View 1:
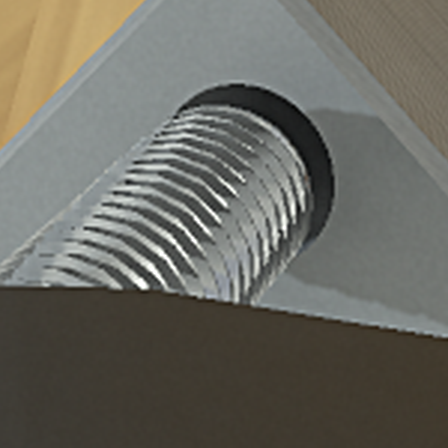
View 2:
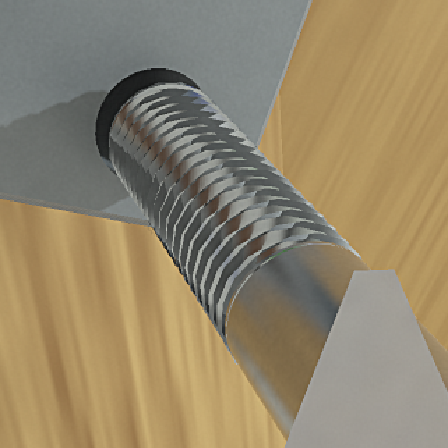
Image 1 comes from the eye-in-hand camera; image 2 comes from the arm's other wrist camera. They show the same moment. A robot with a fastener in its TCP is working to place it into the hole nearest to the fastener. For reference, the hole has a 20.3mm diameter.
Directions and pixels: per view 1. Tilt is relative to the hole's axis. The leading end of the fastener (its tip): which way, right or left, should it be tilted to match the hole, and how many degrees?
Right, 6°

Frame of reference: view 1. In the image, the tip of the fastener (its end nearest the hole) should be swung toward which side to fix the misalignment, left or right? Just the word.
right

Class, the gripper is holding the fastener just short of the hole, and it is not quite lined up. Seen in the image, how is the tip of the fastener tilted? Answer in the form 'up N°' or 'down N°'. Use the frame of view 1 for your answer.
up 2°
